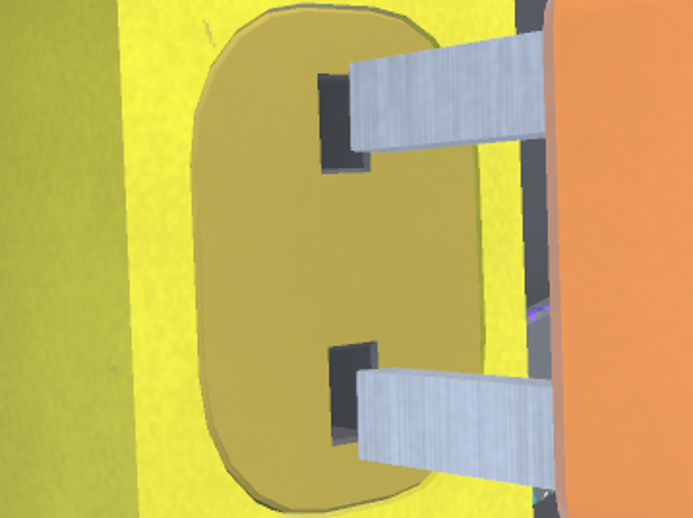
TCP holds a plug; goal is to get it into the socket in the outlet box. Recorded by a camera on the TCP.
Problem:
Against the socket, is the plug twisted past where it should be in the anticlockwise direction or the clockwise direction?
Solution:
clockwise
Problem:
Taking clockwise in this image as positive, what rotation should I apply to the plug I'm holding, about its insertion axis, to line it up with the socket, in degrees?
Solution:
-2°
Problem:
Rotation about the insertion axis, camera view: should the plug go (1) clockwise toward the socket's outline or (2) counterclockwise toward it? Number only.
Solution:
2
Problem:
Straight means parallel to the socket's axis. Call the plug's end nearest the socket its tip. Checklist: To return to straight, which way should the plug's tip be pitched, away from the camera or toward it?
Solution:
The tip should be pitched 2° away from the camera.
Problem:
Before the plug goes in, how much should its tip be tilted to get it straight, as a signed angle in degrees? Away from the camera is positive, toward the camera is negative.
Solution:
+2°
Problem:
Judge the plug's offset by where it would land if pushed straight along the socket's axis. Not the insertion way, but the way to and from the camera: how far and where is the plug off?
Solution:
7.8 mm too close to the camera
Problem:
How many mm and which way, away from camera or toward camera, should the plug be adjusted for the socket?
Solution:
7.8 mm away from the camera.
